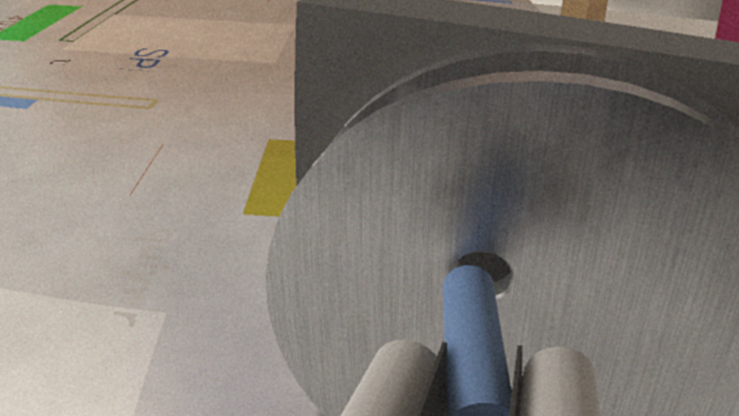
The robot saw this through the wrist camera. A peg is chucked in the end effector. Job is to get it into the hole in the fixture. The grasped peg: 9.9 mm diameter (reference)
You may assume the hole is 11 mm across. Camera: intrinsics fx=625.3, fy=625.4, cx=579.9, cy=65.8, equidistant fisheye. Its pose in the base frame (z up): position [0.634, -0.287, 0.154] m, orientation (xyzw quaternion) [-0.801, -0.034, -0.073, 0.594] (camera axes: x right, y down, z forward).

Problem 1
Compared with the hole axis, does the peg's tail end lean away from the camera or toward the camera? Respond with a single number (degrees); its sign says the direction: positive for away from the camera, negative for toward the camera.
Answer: -6.3
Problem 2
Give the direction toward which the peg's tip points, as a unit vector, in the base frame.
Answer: [-0.16, 0.98, -0.10]
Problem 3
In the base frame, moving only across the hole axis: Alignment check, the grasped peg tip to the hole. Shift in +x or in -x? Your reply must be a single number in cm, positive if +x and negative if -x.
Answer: 0.26
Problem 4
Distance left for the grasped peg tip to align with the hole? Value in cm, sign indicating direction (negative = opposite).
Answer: -0.25
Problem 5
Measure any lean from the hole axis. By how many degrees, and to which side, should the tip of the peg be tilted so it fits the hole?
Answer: 8.8° to the right
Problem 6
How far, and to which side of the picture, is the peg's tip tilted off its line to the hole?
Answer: 8.8° to the left
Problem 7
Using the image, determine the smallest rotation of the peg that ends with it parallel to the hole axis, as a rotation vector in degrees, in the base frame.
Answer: [6, 0, -9]
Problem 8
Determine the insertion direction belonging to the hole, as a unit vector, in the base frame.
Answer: [0.00, 1.00, 0.00]
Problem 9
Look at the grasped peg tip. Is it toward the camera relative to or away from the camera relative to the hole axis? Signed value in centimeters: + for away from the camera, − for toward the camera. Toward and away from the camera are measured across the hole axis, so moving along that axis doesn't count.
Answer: 0.17
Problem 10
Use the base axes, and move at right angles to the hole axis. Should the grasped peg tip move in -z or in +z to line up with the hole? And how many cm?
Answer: +z, 0.15 cm
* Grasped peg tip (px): (468,287)
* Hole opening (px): (483,276)
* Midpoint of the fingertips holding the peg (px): (483,378)
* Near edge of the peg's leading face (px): (471,265)
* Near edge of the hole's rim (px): (487,254)
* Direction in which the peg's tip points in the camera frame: [-0.21, -0.22, 0.95]
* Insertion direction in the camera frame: [-0.03, -0.29, 0.96]
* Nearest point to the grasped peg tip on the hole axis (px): (482,282)
